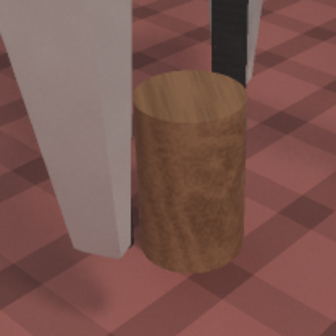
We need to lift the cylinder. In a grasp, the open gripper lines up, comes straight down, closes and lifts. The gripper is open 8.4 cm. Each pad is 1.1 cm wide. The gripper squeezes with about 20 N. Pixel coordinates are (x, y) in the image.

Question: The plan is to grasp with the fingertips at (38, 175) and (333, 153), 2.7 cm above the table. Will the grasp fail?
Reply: No
